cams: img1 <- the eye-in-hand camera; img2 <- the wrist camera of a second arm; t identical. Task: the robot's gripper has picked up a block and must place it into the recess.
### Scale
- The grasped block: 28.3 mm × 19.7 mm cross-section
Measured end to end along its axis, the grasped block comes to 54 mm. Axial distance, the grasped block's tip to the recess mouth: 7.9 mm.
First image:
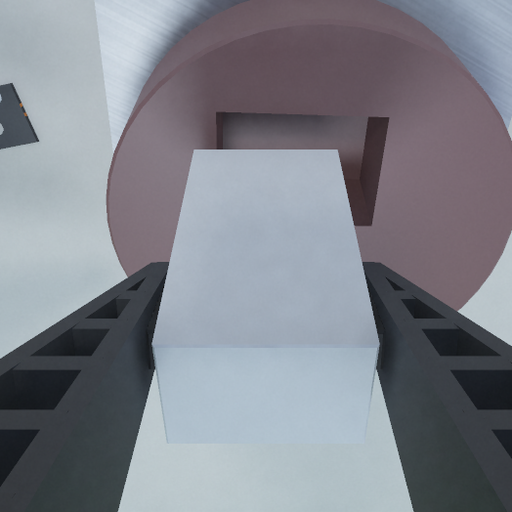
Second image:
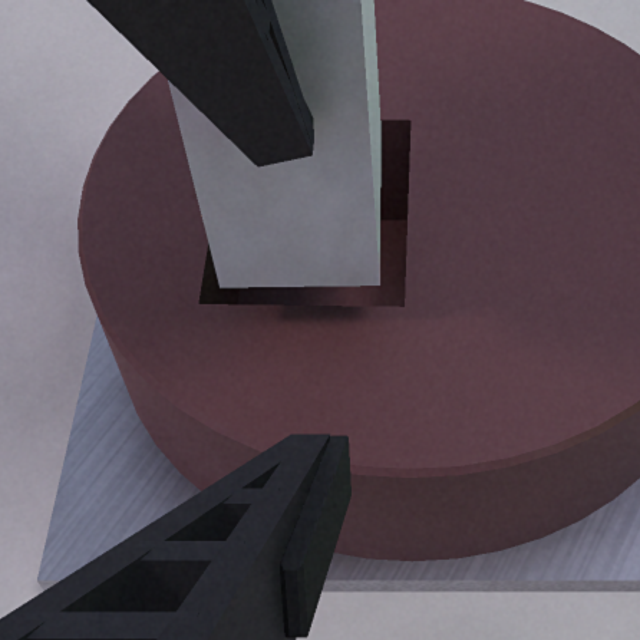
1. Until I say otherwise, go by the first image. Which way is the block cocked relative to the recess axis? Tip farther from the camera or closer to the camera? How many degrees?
0.0°

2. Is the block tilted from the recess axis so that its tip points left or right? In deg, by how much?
0.0°

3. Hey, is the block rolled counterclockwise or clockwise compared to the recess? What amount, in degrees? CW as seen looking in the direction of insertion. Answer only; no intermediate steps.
2.0° counterclockwise

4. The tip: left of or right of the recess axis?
Left

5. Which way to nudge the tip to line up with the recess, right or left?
Right
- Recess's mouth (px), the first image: (298, 172)
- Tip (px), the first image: (265, 191)
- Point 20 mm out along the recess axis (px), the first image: (303, 223)
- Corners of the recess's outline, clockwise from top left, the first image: (216, 111), (389, 117), (371, 226), (217, 222)
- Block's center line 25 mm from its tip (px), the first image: (265, 265)
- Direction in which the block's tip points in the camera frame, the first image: [0.00, -0.57, 0.82]
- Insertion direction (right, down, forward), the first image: [0.00, -0.57, 0.82]
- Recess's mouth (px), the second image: (311, 206)
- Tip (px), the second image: (305, 204)
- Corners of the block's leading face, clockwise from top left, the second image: (237, 129), (381, 129), (380, 287), (220, 289)
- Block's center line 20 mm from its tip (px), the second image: (288, 85)
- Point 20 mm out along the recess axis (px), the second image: (297, 96)
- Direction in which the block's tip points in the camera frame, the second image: [-0.05, 0.56, 0.83]
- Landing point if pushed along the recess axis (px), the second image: (310, 244)
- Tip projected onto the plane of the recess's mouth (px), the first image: (265, 173)
